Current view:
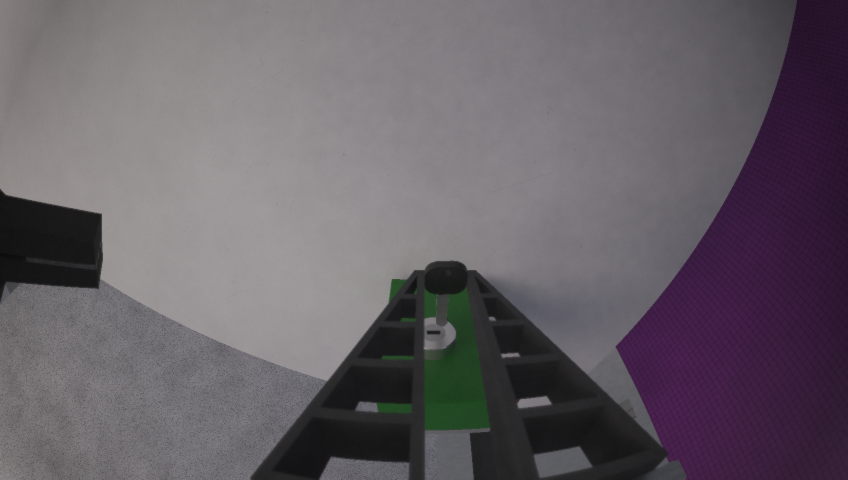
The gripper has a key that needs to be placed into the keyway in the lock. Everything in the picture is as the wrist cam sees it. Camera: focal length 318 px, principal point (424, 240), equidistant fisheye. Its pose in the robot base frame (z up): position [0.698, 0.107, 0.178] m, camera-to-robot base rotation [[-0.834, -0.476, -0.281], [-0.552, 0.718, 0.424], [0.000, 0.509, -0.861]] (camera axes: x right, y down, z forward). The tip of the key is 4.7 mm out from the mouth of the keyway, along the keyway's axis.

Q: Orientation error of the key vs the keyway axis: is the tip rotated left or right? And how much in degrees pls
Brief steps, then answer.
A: Tip at (442, 324)
30 mm back along its center line: (444, 288)
If it were straight, that would be at (444, 278)
The difference has a component of 0.8 px right
At about 2.22 px/mm, that's 0.8 / 2.22 = 0.4 mm
Its tail end leans asin(0.4 / 30) = 1° that way, so its tip points left
Answer: left, 1°
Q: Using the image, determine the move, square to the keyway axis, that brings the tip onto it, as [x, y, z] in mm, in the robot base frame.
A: [3.6, 2.4, 1.4]
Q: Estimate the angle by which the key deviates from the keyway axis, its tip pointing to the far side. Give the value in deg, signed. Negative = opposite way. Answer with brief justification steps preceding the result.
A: If it were straight, the key would be seen about 44° from end-on
It's seen about 32° from end-on
Its tail end leans 44 - 32 = 12° to the near side, so its tip points to the far side
Answer: 12
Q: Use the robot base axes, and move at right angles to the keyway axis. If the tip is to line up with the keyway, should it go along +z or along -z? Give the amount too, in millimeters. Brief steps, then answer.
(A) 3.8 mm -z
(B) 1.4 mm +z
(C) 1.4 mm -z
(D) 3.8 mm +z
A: Move right ≈ -4.2 mm, along [-0.83, -0.55, 0.06]
Move to the far side ≈ -1.7 mm, along [-0.05, -0.03, -1.00]
z: -4.2 × 0.06 + -1.7 × -1.0 = 1.4 mm
Answer: B
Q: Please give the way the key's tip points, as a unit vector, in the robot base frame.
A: [-0.54, 0.82, -0.21]
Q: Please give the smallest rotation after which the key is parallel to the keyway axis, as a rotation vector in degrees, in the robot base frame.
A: [10, 7, 0]
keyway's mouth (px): (433, 332)
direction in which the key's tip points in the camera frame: [0.00, 0.74, 0.68]
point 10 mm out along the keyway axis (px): (433, 319)
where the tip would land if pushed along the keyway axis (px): (441, 330)
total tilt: 12°
